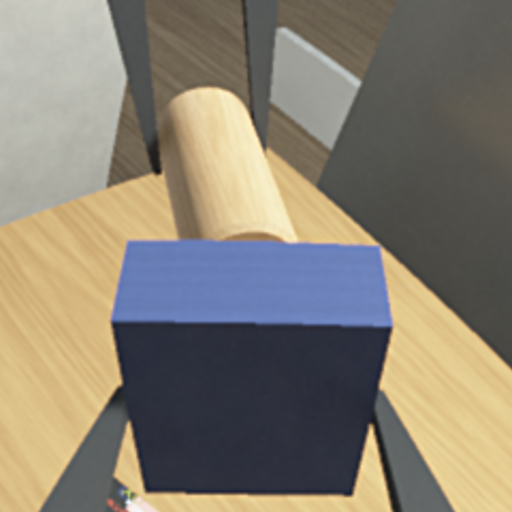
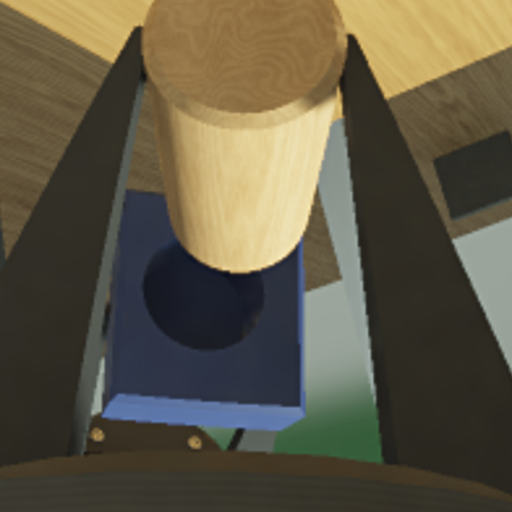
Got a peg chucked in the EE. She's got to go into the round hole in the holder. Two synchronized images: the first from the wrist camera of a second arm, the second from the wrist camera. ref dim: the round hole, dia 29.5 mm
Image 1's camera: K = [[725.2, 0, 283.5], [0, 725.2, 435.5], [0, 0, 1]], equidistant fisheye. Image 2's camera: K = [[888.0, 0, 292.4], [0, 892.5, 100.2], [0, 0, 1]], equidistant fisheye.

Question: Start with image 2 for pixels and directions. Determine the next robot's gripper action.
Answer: Tilt the peg's rear end 13.0° right and 3.1° up in the image, pivoting on its tip. Move the peg 8.1 mm down in the image. Then guide it straight in.
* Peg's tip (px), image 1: x=245, y=271
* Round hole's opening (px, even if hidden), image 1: x=240, y=341
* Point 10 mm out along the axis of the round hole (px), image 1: x=241, y=308
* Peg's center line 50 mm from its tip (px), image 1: x=211, y=156
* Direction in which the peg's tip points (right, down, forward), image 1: [0.24, 0.82, -0.52]
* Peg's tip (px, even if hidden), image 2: x=238, y=206
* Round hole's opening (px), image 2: x=204, y=290
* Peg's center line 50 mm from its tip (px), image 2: x=242, y=92
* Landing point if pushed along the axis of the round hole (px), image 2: x=207, y=258
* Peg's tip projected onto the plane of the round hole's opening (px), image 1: x=242, y=367
